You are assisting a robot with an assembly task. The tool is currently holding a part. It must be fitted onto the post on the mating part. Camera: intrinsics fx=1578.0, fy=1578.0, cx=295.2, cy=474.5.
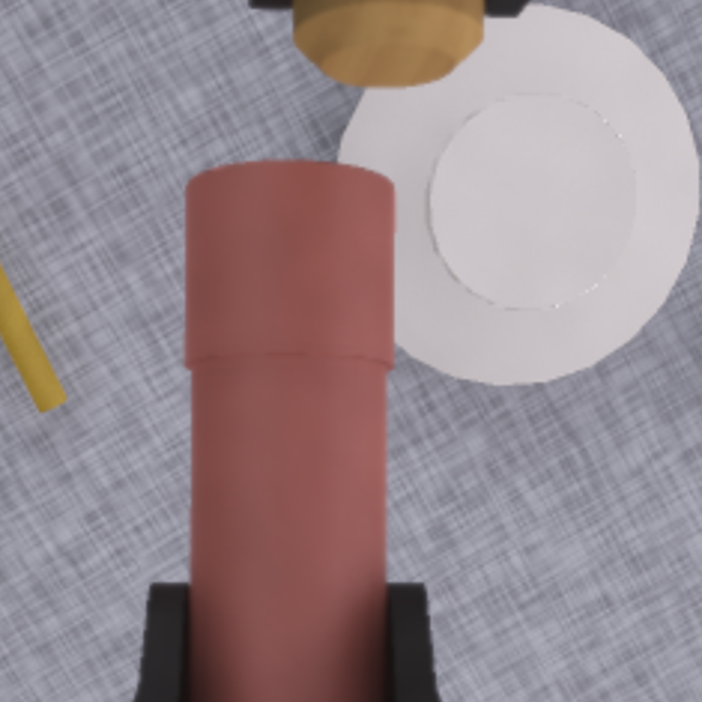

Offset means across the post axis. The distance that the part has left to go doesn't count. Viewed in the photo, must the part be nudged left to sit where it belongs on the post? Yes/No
No
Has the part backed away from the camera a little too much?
Yes
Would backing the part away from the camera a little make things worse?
Yes
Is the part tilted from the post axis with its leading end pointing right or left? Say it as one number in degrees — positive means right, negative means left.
0
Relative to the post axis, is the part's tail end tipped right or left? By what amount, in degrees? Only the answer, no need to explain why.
0 degrees
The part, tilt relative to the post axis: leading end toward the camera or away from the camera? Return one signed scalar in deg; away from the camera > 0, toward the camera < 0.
-1
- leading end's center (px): (290, 185)
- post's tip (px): (388, 66)
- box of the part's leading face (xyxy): [186, 158, 394, 209]
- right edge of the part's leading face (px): (394, 185)
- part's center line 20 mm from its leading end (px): (289, 425)
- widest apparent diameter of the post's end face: 134 px
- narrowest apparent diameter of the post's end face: 46 px
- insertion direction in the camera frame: [0.00, -1.00, 0.09]
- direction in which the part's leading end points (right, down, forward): [0.01, -1.00, 0.06]
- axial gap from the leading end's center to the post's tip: 2.6 mm
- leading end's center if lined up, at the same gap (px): (388, 103)
